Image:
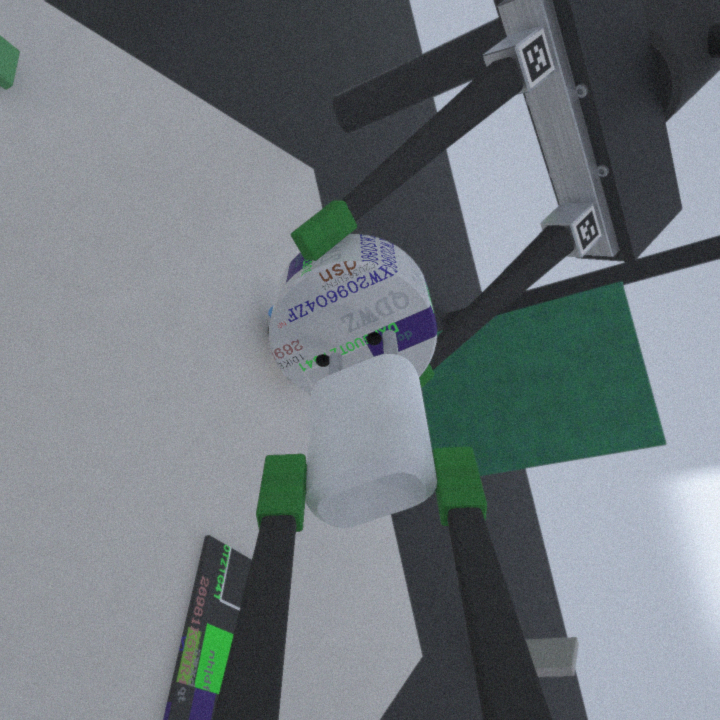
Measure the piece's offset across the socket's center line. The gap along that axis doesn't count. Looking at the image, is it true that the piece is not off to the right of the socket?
No
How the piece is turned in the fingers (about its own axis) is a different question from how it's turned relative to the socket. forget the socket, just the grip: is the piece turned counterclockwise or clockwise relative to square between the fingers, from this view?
counterclockwise
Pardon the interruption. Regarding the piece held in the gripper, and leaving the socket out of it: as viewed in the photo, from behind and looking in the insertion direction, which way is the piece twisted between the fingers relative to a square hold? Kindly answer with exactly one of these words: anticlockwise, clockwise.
anticlockwise
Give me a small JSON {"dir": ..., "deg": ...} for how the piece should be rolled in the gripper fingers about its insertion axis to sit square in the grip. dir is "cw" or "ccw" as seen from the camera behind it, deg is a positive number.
{"dir": "cw", "deg": 23.8}
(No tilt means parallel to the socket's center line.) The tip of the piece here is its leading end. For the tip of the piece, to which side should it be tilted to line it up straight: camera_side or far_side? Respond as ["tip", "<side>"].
["tip", "far_side"]
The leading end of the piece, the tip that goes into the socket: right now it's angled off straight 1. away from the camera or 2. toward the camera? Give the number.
2
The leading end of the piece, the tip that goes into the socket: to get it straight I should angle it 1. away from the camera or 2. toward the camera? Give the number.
1
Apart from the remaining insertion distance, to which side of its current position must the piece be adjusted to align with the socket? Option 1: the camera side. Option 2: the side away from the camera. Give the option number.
2
